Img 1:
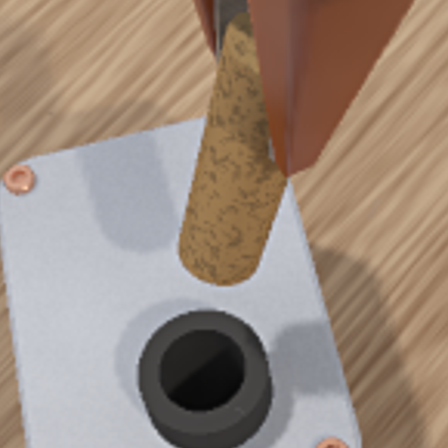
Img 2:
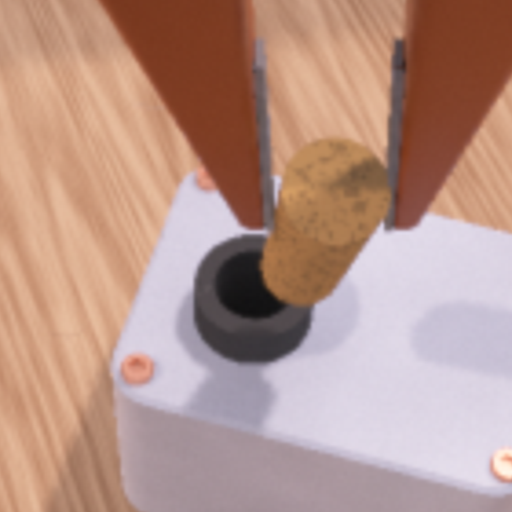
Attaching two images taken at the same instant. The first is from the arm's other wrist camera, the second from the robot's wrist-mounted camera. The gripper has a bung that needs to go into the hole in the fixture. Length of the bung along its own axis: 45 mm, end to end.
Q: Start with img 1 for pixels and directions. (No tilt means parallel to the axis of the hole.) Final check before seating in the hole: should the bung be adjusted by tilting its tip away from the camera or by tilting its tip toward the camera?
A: It should be adjusted by tilting its tip 7.1° away from the camera.
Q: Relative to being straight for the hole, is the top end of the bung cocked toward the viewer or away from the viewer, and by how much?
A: Away from the viewer, 7.1°
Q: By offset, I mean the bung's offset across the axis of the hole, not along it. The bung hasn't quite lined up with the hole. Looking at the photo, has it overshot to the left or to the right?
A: It has overshot to the right.
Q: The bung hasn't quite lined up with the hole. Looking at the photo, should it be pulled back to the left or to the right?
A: It should be pulled back to the left.
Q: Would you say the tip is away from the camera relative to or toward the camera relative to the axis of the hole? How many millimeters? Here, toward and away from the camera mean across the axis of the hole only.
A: 9.0 mm away
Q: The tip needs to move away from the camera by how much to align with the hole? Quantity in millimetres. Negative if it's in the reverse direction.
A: -9.0
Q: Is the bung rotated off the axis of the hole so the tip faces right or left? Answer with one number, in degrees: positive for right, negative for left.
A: -19.1
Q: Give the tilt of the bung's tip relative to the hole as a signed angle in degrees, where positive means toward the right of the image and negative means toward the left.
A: -19.1°
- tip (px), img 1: (218, 252)
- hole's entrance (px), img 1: (202, 369)
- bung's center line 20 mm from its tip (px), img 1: (243, 166)
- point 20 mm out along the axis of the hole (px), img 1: (186, 316)
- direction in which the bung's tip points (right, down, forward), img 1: [-0.20, 0.71, 0.67]
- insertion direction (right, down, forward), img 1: [0.09, 0.58, 0.81]
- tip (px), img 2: (302, 266)
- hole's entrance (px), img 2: (255, 284)
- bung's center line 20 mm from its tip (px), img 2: (315, 236)
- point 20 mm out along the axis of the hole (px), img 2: (259, 219)
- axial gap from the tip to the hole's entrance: 20.4 mm
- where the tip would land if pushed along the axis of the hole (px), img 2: (295, 330)
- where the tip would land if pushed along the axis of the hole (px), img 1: (232, 309)
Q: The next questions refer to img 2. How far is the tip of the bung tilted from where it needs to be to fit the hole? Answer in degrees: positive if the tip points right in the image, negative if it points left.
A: -3.7°
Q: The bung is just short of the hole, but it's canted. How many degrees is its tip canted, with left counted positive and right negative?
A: +3.7°
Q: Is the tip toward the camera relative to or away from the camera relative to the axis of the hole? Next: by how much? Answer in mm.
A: 8.7 mm toward
